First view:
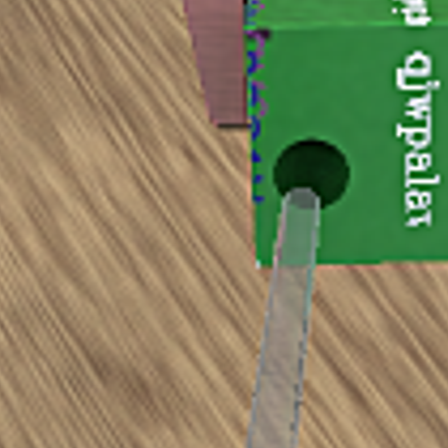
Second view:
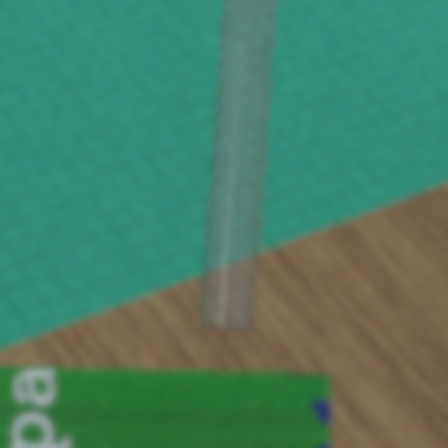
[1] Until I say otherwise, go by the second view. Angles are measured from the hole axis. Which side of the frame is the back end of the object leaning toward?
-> Right

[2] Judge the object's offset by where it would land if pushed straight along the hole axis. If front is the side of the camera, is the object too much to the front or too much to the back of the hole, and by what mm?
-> Too much to the back, 3 mm.

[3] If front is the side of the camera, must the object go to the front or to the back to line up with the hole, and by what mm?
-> To the front, 3 mm.

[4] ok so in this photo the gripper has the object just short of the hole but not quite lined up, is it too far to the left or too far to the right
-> too far to the right
